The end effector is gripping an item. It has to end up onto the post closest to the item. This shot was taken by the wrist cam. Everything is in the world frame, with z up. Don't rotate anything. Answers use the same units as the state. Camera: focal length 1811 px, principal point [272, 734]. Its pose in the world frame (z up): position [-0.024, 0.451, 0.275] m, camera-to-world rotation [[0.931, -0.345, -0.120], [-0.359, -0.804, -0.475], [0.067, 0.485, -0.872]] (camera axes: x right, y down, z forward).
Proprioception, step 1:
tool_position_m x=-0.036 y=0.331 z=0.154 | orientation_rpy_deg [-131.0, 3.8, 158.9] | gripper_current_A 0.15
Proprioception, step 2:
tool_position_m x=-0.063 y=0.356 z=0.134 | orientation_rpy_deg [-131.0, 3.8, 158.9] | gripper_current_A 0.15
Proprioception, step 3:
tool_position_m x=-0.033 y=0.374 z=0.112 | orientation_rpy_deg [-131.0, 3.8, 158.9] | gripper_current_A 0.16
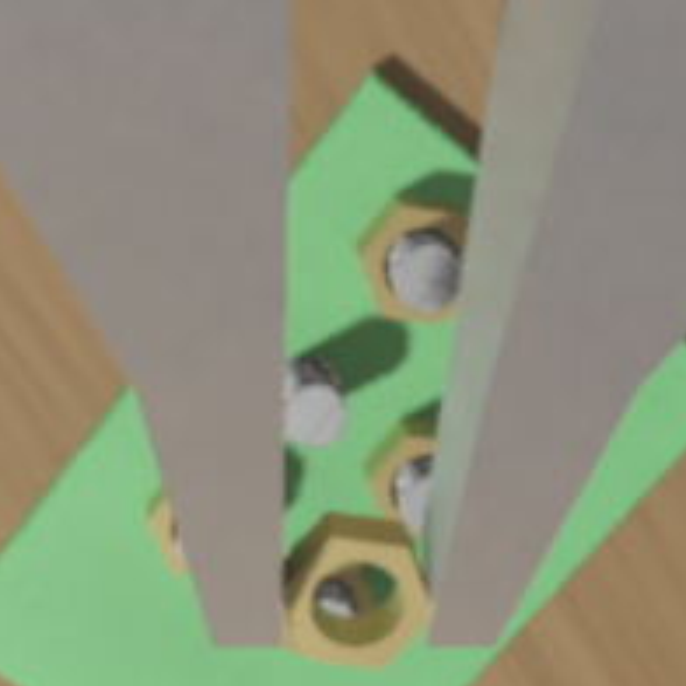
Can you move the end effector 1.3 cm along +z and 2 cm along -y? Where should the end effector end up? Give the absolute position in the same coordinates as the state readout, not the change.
x=-0.033 y=0.354 z=0.125
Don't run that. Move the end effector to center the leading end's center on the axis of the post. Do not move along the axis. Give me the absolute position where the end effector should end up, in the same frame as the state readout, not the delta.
x=-0.032 y=0.376 z=0.112
